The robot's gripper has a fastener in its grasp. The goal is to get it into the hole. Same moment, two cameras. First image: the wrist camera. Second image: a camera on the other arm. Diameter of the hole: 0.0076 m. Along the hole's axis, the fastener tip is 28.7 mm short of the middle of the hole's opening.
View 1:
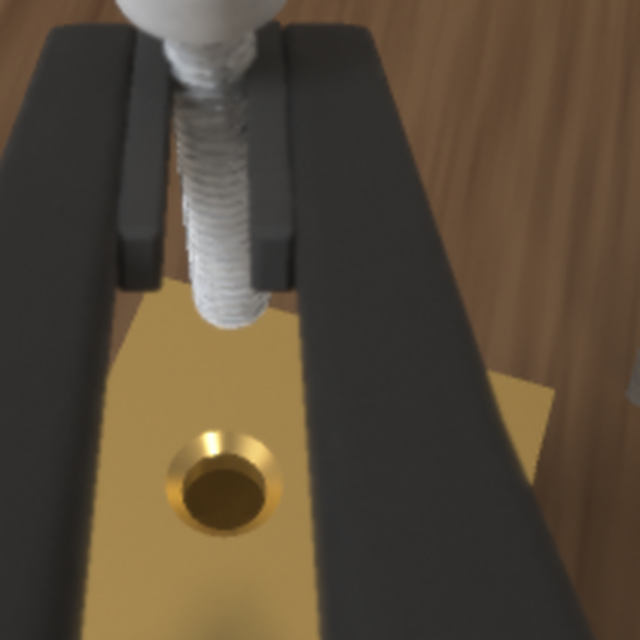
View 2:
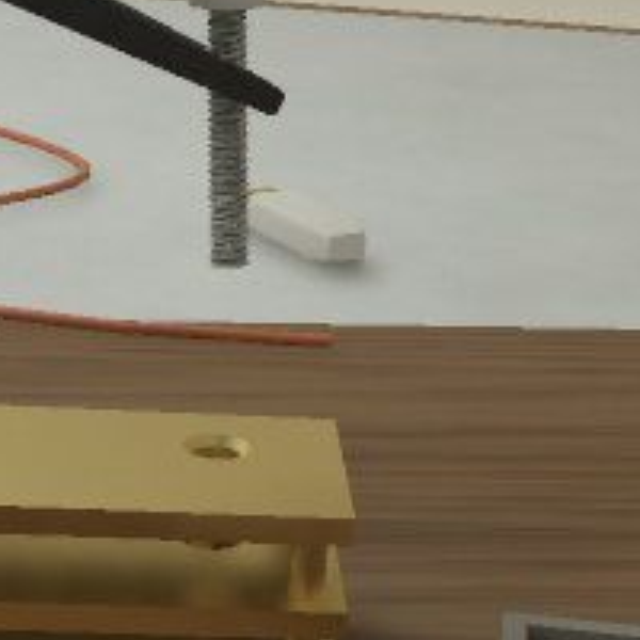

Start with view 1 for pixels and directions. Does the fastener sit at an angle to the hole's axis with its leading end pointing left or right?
right
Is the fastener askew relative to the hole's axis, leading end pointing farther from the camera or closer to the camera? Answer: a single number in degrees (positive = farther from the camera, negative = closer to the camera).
3
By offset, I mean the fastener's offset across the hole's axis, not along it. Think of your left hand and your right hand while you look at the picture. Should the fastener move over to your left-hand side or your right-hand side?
It should move over to the left-hand side.
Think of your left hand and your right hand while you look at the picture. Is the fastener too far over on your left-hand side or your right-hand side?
It's too far over on the right-hand side.
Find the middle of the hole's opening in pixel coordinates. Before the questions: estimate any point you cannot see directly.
(224, 483)
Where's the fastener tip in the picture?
(232, 297)
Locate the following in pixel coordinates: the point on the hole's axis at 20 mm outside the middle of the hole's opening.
(224, 359)
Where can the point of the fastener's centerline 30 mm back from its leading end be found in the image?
(210, 53)
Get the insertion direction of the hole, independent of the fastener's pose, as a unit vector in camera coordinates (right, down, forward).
[0.00, 0.69, 0.72]
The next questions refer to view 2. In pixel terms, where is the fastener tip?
(229, 264)
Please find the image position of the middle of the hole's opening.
(216, 446)
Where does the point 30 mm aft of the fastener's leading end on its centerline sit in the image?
(227, 60)
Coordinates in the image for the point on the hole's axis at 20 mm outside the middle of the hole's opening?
(223, 320)
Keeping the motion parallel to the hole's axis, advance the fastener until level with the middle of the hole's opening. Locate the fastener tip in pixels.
(217, 448)
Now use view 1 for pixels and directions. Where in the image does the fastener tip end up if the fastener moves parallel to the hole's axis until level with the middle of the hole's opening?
(231, 482)
